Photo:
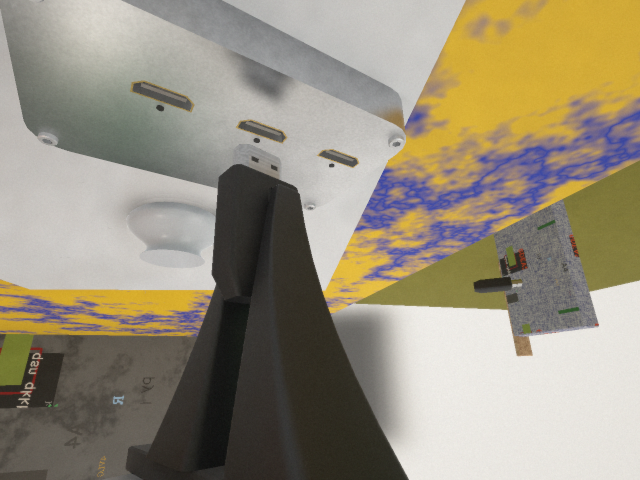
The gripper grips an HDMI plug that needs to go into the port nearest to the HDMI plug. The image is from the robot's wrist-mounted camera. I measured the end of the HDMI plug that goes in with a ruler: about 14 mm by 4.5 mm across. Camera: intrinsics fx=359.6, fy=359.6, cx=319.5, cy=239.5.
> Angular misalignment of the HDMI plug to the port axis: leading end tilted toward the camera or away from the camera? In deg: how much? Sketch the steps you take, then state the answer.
If it were straight, the HDMI plug would be seen about 56° from end-on
It's seen about 55° from end-on
Its back end leans 56 - 55 = 1° toward the camera, so its leading end points away from the camera
=> Away, 1°

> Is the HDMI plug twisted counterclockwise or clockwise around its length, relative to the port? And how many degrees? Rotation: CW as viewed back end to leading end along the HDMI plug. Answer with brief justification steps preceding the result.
Across its leading end, its midline runs from [238, 144] to [280, 163]
Matched to the port, that would run from [236, 146] to [283, 161]
So it's rolled about 11° clockwise
=> Clockwise, 11°

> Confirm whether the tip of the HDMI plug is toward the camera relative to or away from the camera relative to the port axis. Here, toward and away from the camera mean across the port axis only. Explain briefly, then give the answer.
Leading end at [260, 154], port at [263, 130]
Gap along the axis ≈ 11.4 mm
Pushed straight in, it lands at [262, 120]
Its miss has a component of 10.0 px toward the camera
Scale that way ≈ 2.19 px/mm
Offset = 10.0 / 2.19 = 4.6 mm
=> Toward

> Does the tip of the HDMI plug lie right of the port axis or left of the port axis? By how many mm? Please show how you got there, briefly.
Leading end at [260, 154], port at [263, 130]
Gap along the axis ≈ 11.4 mm
Pushed straight in, it lands at [262, 120]
Its miss has a component of 2.1 px left
Scale that way ≈ 3.45 px/mm
Offset = 2.1 / 3.45 = 0.6 mm
=> Left, 0.6 mm

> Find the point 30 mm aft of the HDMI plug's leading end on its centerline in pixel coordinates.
[257, 256]

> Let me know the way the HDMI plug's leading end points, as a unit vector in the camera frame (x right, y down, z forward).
[-0.04, -0.93, 0.37]

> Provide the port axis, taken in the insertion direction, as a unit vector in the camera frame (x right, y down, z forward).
[-0.02, -0.93, 0.35]

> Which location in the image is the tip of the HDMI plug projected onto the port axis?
[262, 163]
